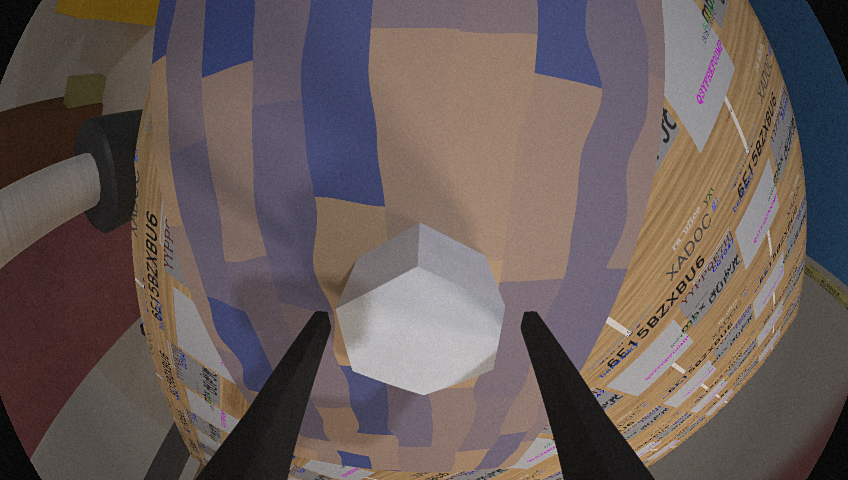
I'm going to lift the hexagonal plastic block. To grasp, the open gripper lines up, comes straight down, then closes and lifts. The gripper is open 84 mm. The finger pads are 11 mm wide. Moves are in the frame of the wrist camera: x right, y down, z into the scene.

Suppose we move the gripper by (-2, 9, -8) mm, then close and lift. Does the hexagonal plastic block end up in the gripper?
No.

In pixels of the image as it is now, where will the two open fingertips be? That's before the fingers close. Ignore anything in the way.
(321, 345) and (523, 346)

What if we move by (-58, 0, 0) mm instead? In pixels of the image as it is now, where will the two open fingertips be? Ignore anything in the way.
(227, 308) and (388, 322)
